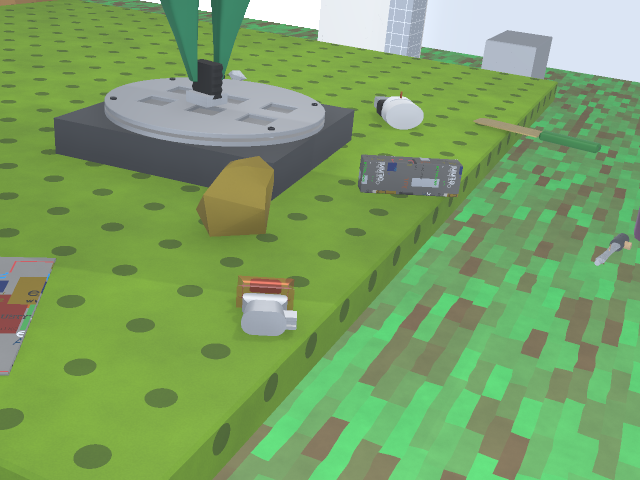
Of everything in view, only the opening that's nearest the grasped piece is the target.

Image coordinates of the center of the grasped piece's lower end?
(206, 102)
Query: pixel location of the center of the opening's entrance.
(205, 109)
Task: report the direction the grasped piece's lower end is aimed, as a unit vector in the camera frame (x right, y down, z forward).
[-0.09, 0.91, 0.41]
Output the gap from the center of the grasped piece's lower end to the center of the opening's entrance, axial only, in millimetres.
4.6
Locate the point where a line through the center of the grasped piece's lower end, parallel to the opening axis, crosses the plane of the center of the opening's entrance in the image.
(206, 107)
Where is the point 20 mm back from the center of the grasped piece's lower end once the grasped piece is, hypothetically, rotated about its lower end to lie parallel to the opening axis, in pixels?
(207, 79)
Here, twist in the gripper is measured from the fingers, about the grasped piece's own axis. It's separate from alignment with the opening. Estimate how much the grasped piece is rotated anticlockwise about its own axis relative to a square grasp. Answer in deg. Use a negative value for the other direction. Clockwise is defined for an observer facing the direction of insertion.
23.5
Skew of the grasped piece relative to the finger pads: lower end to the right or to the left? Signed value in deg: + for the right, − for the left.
0.0
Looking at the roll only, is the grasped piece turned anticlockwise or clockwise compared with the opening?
clockwise
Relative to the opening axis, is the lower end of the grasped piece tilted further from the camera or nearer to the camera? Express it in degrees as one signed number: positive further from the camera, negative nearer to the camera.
0.0
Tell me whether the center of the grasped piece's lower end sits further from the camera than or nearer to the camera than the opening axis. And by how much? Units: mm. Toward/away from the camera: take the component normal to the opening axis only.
Can't tell exactly from this view: probably between 5.0 mm nearer and 9.0 mm further. I'd look again from closer, or from another side.
